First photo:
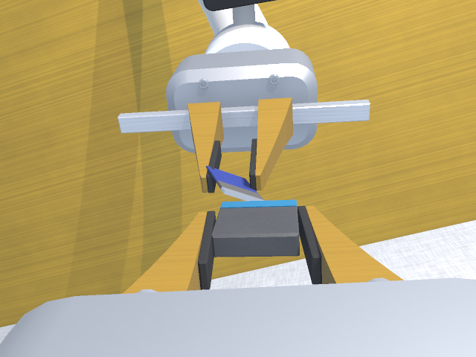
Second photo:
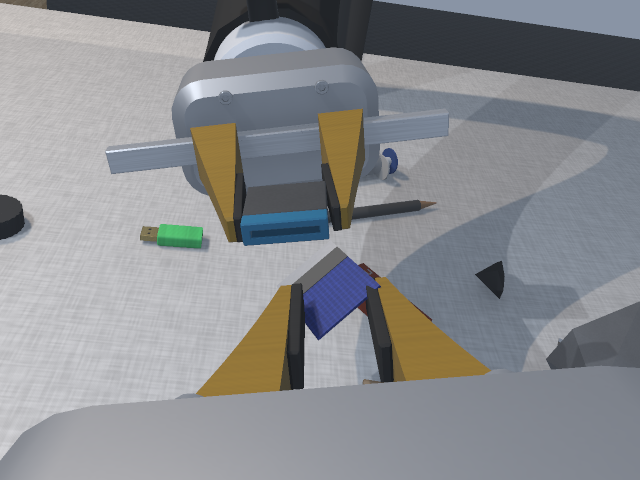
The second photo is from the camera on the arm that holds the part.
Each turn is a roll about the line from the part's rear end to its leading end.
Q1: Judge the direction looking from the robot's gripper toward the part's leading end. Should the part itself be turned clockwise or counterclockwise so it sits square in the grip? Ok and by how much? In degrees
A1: Clockwise, 29 deg
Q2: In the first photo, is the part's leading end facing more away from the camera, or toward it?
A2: Toward
